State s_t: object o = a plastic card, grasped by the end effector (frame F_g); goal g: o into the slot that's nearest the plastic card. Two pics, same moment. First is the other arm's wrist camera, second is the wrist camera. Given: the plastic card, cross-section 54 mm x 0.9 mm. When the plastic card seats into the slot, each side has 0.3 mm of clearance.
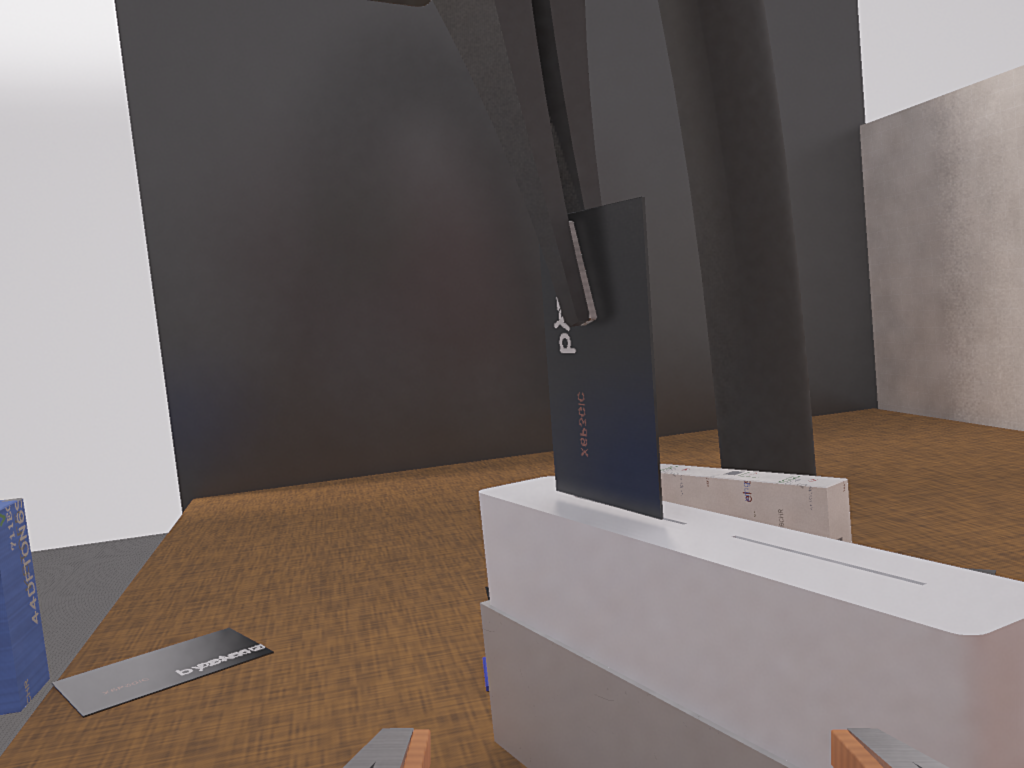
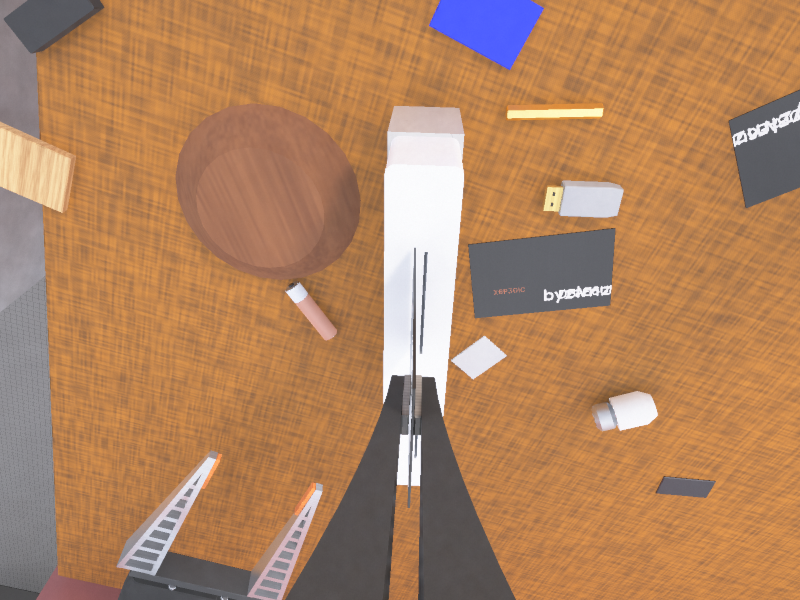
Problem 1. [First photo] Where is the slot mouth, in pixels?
(625, 508)
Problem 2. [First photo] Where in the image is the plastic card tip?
(605, 504)
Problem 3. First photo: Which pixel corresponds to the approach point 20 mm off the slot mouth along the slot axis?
(619, 441)
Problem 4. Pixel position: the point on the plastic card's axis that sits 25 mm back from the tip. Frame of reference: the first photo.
(599, 420)
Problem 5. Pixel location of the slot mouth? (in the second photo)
(423, 305)
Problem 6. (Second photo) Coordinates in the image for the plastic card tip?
(412, 301)
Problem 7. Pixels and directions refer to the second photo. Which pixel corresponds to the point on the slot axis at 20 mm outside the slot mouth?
(422, 331)
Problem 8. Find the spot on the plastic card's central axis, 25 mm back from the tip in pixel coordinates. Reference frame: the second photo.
(412, 335)
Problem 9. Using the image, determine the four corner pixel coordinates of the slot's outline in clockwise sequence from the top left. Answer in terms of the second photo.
(424, 253), (427, 253), (422, 352), (419, 352)
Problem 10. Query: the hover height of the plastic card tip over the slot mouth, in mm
1.8
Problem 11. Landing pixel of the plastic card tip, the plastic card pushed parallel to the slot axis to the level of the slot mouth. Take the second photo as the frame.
(413, 299)
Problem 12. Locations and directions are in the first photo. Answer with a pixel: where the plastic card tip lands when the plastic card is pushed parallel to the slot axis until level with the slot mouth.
(605, 510)
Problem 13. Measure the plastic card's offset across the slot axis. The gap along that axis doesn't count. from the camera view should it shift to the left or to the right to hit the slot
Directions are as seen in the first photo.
to the right
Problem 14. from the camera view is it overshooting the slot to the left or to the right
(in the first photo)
to the left
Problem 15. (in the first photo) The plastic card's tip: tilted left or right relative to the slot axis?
Left
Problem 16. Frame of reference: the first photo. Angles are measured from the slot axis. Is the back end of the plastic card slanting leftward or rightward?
It slants rightward.
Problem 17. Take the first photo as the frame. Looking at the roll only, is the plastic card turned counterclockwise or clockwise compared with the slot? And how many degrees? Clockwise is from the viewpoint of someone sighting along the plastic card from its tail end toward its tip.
0°
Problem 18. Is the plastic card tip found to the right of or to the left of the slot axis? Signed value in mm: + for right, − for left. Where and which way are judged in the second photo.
-4.7
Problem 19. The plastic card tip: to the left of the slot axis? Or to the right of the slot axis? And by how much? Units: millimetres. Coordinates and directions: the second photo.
4.7 mm left
